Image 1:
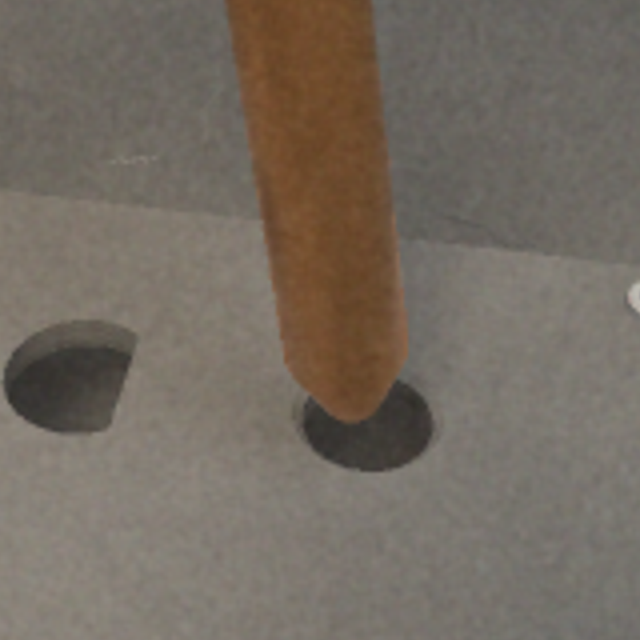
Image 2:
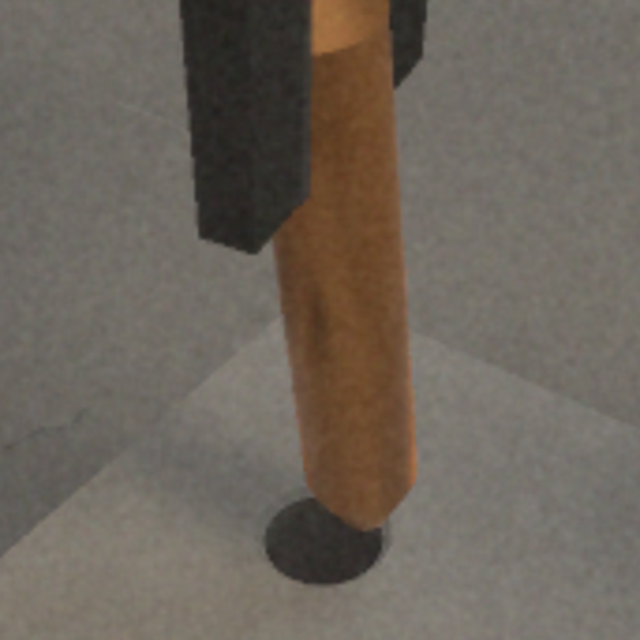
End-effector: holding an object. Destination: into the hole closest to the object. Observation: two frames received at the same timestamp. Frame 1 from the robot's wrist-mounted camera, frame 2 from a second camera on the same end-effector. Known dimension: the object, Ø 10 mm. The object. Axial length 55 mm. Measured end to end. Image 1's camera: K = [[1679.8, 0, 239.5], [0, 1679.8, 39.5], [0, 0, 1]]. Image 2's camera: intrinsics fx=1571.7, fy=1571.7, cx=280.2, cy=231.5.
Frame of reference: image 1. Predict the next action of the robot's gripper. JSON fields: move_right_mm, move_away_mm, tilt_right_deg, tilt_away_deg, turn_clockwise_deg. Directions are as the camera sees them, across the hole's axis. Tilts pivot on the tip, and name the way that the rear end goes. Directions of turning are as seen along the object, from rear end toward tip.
{"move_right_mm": 1.3, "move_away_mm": 5.5, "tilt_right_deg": 8, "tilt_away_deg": 1, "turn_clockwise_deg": 0}
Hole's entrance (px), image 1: (367, 413)
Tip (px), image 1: (353, 400)
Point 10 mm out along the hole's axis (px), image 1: (373, 329)
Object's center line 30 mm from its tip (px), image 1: (313, 109)
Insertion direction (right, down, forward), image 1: [0.00, 0.82, 0.57]
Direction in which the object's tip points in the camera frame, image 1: [0.13, 0.81, 0.57]
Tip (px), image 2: (365, 509)
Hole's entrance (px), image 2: (323, 533)
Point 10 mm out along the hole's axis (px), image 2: (320, 457)
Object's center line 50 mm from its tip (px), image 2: (319, 69)
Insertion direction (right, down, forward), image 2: [0.04, 0.81, 0.59]
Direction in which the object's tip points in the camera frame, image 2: [0.10, 0.73, 0.68]
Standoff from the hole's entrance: 7.3 mm
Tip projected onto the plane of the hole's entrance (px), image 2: (366, 564)
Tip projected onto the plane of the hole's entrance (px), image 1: (349, 461)
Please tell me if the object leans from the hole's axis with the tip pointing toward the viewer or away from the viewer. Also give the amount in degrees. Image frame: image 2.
Away, 7°
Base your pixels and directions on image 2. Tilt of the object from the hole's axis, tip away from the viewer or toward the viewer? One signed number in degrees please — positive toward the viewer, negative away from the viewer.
-7
